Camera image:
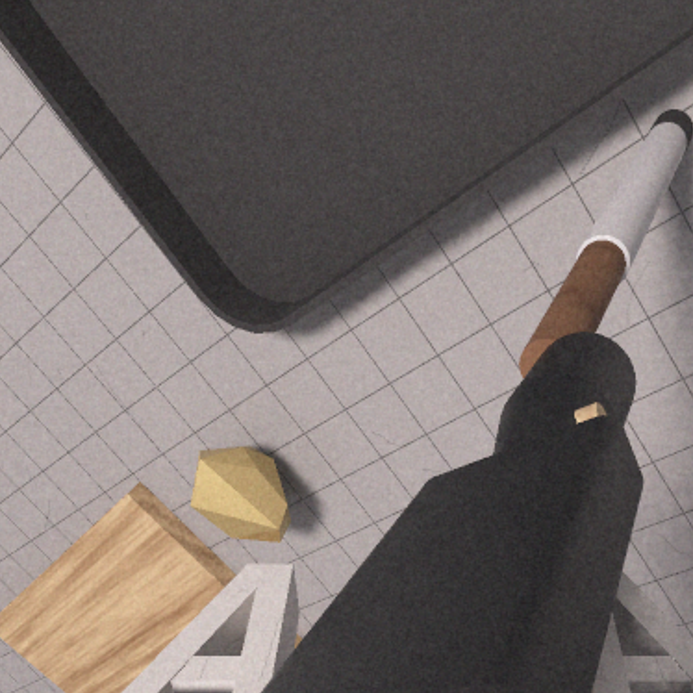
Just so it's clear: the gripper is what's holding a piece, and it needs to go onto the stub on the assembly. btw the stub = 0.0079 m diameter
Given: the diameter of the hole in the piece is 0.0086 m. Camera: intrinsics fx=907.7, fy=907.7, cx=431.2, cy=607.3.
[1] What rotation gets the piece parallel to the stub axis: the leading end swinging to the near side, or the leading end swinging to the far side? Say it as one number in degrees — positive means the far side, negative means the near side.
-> -11
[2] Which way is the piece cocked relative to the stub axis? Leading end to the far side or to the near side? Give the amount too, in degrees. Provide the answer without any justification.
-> 11 degrees to the far side
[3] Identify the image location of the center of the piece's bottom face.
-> (583, 383)
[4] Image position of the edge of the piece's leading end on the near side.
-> (608, 336)
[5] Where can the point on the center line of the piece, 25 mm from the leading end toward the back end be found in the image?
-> (550, 446)
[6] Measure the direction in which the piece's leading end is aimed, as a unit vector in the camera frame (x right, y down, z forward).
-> [0.29, -0.48, 0.83]
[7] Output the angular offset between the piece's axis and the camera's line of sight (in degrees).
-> 18
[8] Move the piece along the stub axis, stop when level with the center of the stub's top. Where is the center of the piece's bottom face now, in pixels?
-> (586, 378)
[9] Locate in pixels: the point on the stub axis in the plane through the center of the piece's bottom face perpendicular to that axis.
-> (544, 371)
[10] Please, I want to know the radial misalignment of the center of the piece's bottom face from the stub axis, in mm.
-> 5.5
